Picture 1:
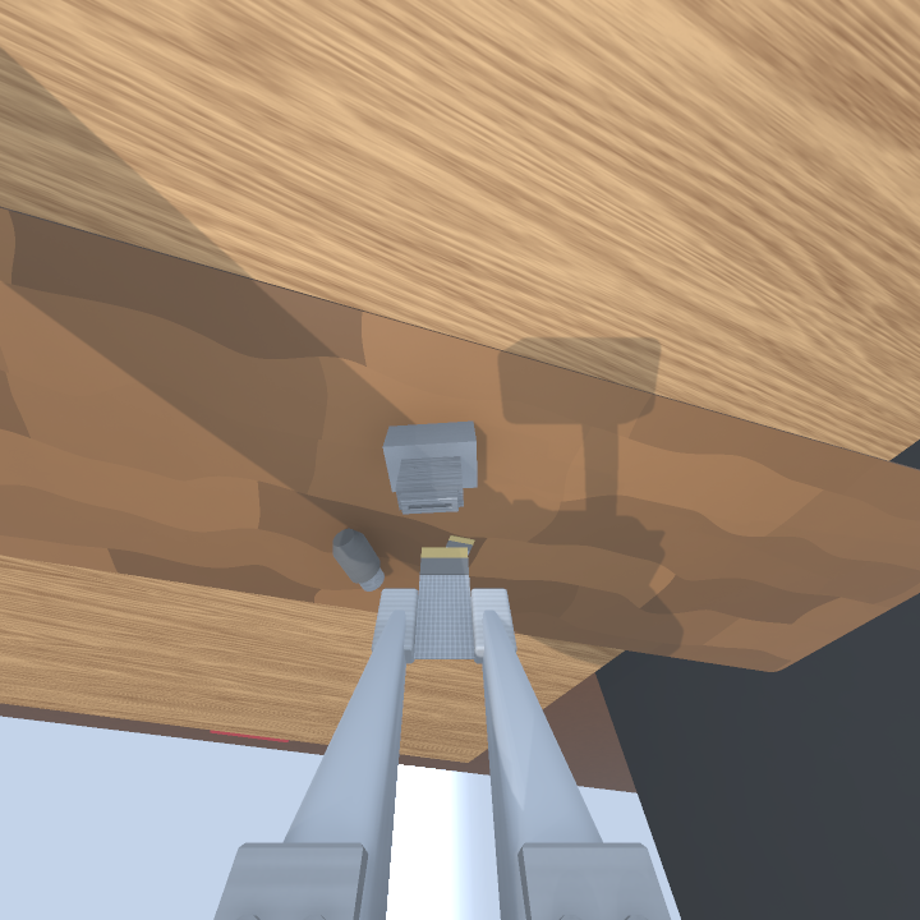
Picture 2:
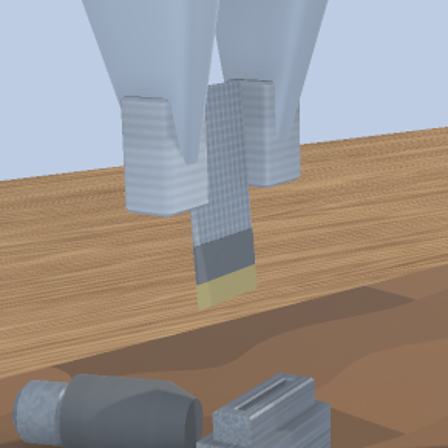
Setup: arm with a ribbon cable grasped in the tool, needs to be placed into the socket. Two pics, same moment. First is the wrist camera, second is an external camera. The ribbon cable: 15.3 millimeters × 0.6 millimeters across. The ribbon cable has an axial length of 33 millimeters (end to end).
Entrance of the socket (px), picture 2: [265, 393]

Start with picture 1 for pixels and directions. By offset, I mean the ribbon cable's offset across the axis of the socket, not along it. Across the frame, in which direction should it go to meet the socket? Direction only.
left

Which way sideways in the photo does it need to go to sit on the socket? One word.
left
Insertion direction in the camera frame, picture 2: [0.01, 0.96, 0.29]

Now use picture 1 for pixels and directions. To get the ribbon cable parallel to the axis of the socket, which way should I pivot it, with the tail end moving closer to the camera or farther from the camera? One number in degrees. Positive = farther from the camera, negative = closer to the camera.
-4

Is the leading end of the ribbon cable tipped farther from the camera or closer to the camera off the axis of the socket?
Closer
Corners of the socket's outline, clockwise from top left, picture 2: [235, 408], [284, 378], [293, 379], [244, 409]
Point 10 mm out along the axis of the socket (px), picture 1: [428, 526]
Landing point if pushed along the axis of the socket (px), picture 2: [231, 400]

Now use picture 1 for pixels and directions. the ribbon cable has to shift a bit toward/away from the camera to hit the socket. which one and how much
toward, 3 mm
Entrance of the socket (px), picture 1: [429, 506]

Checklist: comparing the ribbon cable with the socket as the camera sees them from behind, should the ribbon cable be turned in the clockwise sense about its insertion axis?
No

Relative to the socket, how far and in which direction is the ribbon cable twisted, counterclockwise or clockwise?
It's twisted 4° clockwise.
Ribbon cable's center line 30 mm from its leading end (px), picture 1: [444, 644]
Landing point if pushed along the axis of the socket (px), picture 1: [444, 512]
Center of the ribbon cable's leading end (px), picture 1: [444, 548]
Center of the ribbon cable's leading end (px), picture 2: [228, 298]

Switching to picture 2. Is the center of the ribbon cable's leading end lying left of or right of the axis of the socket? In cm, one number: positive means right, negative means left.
-0.6
